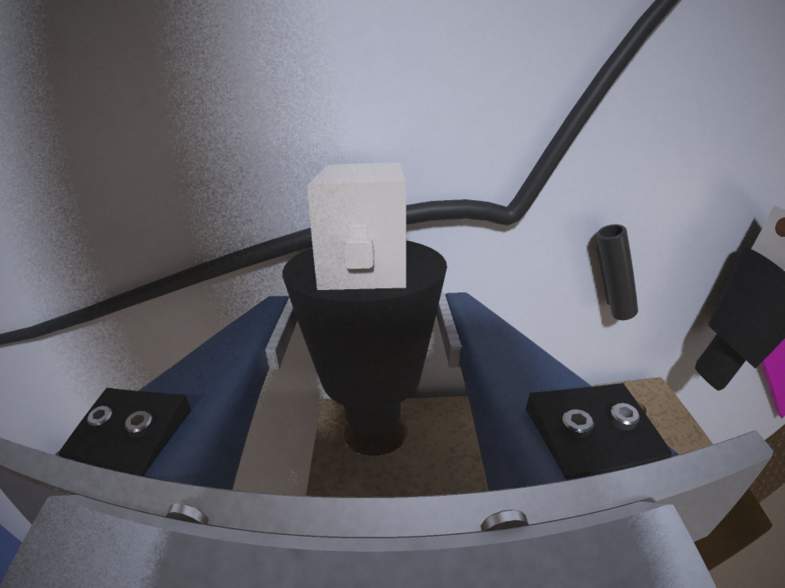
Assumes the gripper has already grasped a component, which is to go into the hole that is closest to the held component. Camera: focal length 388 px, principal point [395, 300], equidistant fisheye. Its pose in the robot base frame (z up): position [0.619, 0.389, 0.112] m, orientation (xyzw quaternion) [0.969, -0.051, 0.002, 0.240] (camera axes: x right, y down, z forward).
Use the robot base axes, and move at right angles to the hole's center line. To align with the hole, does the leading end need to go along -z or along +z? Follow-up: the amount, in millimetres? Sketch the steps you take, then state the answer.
Move right ≈ 0.0 mm, along [0.99, -0.09, -0.06]
Move farther from the camera ≈ 0.1 mm, along [-0.06, 0.01, -1.00]
z: 0.0 × -0.06 + 0.1 × -1.0 = -0.1 mm
Final answer: 0.1 mm -z

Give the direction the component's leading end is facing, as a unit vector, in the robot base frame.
[-0.08, -1.00, 0.00]

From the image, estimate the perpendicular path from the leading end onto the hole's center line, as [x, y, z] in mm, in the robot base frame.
[0.0, 0.0, -0.1]

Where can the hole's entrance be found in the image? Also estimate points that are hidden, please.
[374, 431]

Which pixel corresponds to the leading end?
[373, 417]

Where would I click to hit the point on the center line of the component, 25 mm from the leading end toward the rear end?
[369, 355]

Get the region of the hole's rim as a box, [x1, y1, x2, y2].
[344, 410, 404, 454]

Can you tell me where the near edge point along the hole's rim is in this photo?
[375, 454]

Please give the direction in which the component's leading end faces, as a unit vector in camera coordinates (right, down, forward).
[0.01, 0.89, 0.47]

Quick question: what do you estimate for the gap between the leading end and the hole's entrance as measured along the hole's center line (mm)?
6.7

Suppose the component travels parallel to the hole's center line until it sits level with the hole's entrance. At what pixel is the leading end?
[374, 431]
